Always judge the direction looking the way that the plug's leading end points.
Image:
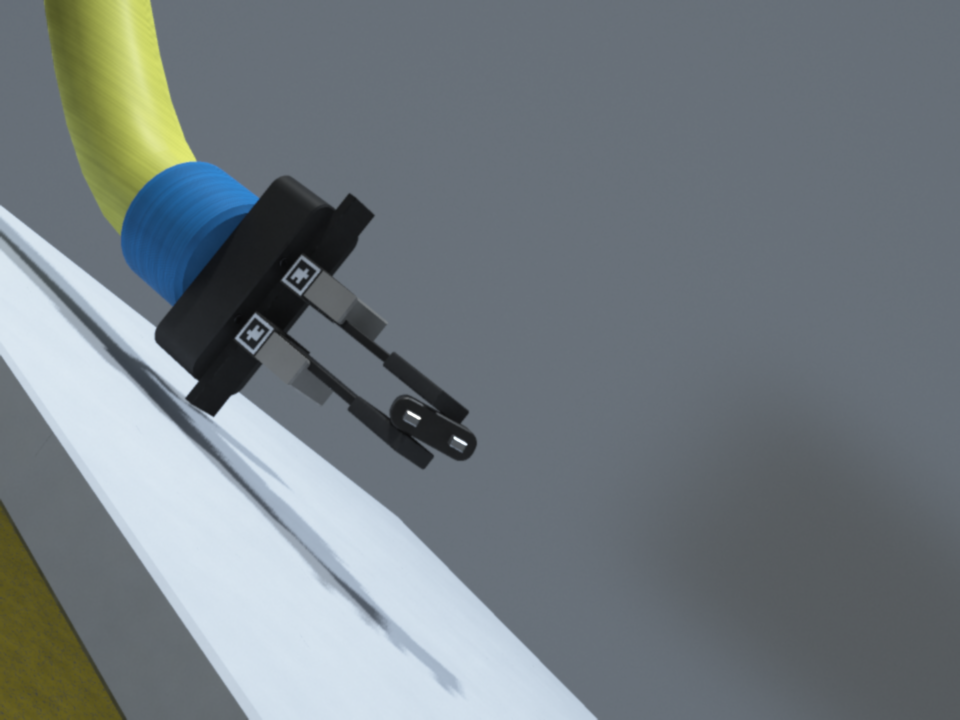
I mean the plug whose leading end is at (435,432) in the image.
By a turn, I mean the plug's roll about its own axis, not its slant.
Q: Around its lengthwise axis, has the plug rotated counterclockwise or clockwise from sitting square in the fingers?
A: Clockwise
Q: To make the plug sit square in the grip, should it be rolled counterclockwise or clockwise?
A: Counterclockwise
